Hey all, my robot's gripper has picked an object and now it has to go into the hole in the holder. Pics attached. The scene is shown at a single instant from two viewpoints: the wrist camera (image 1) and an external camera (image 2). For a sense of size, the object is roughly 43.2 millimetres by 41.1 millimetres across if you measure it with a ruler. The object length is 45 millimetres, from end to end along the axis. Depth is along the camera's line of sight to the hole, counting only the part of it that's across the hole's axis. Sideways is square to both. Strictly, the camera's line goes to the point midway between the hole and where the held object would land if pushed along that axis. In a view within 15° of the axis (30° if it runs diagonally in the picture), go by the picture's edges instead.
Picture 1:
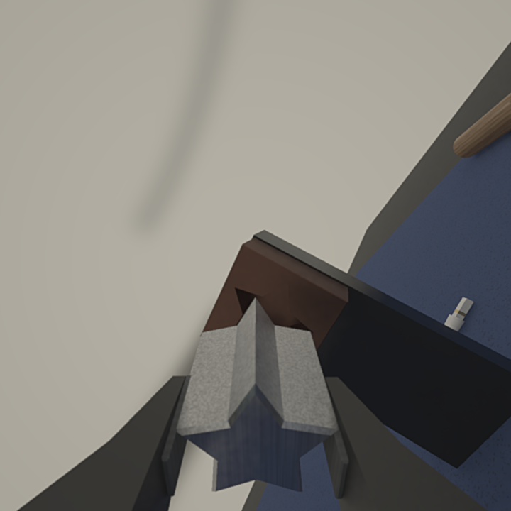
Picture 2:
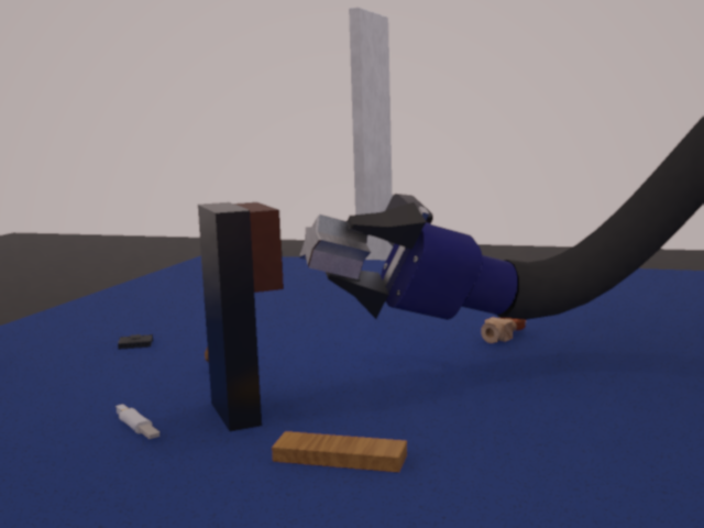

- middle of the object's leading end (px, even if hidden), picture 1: [256, 344]
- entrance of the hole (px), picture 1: [266, 320]
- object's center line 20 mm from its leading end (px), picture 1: [256, 381]
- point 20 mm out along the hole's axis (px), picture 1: [256, 338]
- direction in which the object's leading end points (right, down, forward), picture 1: [0.01, -0.36, 0.93]
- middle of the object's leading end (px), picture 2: [309, 240]
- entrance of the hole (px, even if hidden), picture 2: [270, 243]
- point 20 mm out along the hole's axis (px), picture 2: [295, 241]
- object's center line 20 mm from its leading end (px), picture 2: [332, 246]
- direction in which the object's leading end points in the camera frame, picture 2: [-0.89, -0.22, -0.39]
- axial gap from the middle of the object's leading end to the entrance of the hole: 33.8 mm
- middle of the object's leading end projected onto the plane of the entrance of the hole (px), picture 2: [268, 244]
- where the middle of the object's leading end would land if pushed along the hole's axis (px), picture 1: [274, 313]
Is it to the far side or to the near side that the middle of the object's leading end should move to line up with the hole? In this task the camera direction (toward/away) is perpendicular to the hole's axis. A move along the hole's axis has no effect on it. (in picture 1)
far side
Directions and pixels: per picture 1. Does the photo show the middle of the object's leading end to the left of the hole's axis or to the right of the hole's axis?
right
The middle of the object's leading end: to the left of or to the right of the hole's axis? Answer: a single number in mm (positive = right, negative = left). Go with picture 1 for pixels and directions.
1.3
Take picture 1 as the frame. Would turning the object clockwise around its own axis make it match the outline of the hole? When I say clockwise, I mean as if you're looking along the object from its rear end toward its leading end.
yes
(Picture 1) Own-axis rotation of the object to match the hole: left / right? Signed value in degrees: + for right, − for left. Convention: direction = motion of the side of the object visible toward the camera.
25.0
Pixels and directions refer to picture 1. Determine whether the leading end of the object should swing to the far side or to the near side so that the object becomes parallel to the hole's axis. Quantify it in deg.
far side, 0.1 degrees
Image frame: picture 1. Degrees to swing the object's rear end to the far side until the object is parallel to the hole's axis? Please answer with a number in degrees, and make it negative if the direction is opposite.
-0.1
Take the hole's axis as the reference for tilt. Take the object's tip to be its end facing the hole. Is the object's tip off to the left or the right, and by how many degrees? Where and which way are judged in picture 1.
The left, 18.3°
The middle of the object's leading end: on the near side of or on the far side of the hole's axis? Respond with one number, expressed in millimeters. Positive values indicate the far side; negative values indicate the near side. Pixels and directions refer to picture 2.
6.4
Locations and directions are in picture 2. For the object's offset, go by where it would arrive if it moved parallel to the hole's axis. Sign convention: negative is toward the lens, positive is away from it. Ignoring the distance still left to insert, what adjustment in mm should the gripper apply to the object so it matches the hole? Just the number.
-6.4
